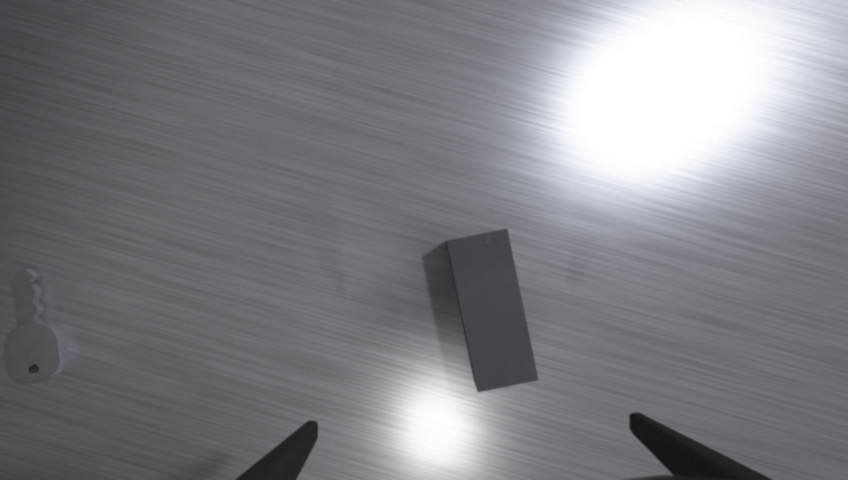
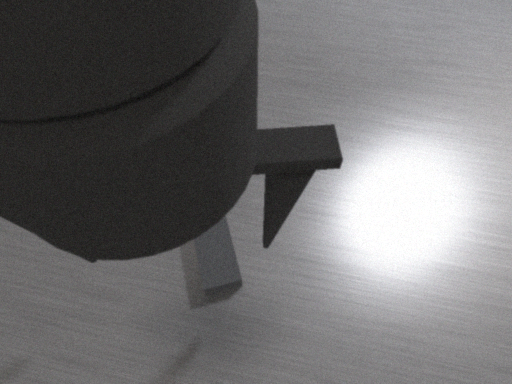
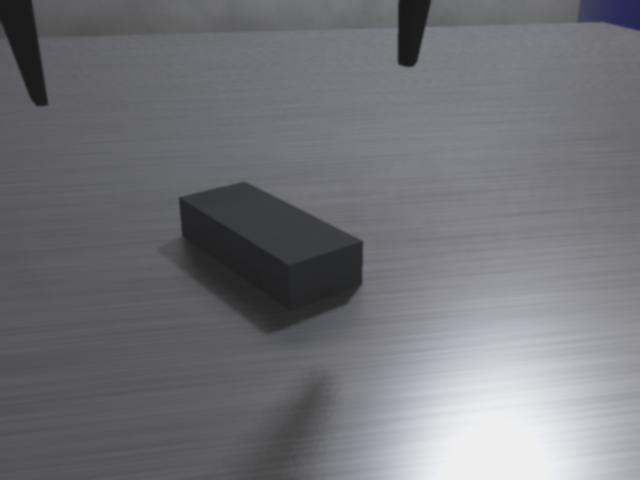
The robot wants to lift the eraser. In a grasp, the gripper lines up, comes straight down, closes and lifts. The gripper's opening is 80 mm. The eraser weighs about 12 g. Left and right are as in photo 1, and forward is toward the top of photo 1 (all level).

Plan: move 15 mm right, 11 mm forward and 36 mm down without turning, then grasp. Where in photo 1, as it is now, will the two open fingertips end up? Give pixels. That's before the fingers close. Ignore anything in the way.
(391, 349) and (620, 343)

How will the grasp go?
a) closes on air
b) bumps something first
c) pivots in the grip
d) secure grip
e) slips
a
